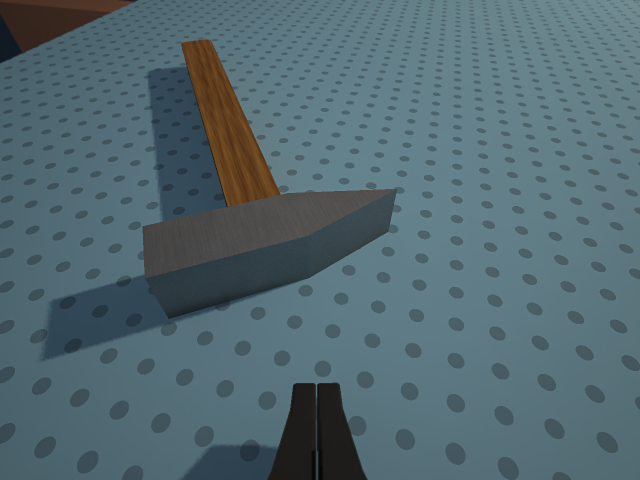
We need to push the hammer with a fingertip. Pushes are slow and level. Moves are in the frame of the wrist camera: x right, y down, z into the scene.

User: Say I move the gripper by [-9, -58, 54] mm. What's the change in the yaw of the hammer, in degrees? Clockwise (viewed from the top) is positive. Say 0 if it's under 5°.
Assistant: -13

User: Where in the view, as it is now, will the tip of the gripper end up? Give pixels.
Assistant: [299, 232]
